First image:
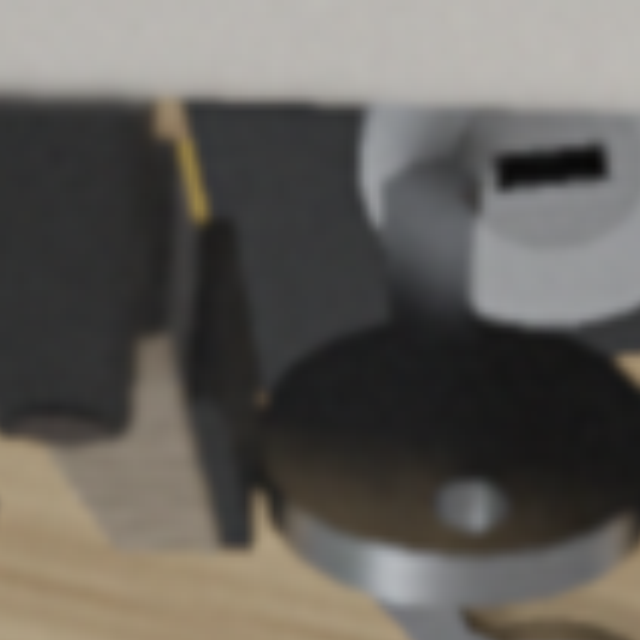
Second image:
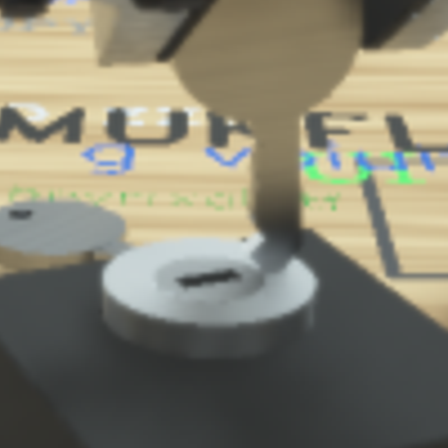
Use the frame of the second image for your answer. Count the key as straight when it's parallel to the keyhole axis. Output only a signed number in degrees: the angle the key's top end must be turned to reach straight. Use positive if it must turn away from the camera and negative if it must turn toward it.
2
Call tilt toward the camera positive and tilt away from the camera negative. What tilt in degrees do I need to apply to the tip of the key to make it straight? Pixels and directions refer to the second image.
+2°
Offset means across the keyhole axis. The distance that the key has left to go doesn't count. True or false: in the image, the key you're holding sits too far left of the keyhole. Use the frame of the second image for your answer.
False
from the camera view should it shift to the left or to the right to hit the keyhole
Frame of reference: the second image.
to the left
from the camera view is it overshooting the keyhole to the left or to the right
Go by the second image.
to the right
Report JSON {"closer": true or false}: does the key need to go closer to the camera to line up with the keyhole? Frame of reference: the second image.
{"closer": true}
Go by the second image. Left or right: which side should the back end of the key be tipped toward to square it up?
Right
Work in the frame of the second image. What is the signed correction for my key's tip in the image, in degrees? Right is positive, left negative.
-4°
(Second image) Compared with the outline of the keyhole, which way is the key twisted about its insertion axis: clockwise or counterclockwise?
It's twisted clockwise.
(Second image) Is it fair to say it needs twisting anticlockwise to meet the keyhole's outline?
Yes
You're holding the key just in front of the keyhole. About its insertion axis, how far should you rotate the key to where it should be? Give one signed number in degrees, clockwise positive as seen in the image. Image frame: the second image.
-9°
